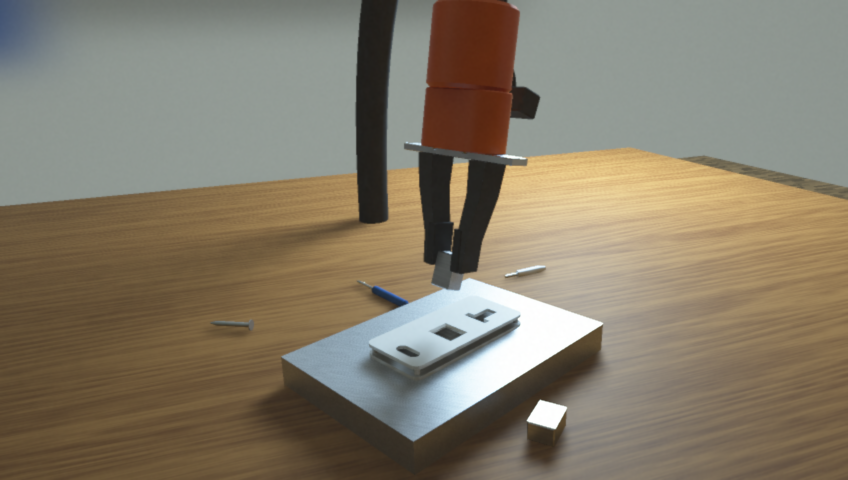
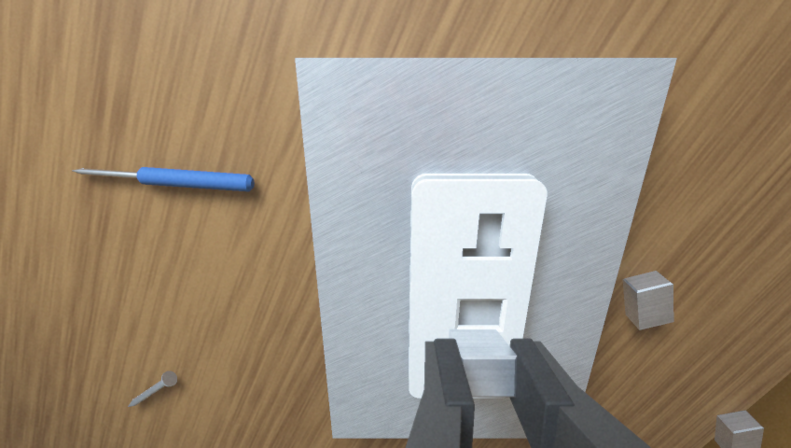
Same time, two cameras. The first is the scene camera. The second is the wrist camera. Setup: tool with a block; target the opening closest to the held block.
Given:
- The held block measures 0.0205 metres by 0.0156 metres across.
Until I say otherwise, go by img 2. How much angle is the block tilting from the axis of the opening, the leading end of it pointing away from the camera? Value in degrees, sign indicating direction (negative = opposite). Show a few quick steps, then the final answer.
Leading end at (471, 345)
30 mm back along its center line: (488, 377)
If it were straight, that would be at (486, 401)
The difference has a component of 19.4 px closer to the camera
At about 2.03 px/mm, that's 19.4 / 2.03 = 9.6 mm
Its tail end leans asin(9.6 / 30) = 19° that way, so its leading end points farther from the camera
Answer: +19
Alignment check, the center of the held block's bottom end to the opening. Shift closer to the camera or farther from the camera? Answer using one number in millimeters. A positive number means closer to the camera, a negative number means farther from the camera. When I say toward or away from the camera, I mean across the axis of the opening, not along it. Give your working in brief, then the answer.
Img 2: leading end at (471, 345), opening at (480, 315)
Img 1: leading end at (445, 287), opening at (447, 331)
Let g be the gap along the axis, d the offset away from img 2's camera, and s the offset to the right in img 2
s ≈ -8.2 mm
In img 2 it looks 11.1 mm out along the axis: 0.62 g + 0.78 d + 0.02 s = 11.1
In img 1 it looks 37.4 mm out along the axis: 0.89 g - 0.41 d - 0.2 s = 37.4
Solving: g = 34.3 mm, d = -12.8 mm
Answer: -12.8
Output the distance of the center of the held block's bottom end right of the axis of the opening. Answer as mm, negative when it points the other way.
-8.2
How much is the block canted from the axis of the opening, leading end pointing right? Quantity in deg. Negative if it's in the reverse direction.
-6
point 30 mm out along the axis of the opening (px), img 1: (447, 299)
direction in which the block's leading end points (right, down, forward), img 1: [-0.22, 0.97, 0.08]
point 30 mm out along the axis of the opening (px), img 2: (494, 355)
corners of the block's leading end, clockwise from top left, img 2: (450, 330), (493, 330), (492, 360), (450, 360)
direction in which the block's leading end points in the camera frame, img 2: [0.00, -0.08, 1.00]
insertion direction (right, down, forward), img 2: [0.00, -0.41, 0.91]
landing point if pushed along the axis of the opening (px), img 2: (459, 300)
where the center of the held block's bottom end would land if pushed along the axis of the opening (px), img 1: (445, 323)
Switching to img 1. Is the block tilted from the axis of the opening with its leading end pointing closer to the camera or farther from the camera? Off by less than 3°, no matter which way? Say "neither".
closer
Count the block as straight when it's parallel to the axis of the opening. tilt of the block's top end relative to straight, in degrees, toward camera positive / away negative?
-14°
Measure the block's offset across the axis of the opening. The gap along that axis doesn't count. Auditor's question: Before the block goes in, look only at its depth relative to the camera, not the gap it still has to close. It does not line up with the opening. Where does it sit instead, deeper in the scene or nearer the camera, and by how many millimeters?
Deeper in the scene, 15.2 mm
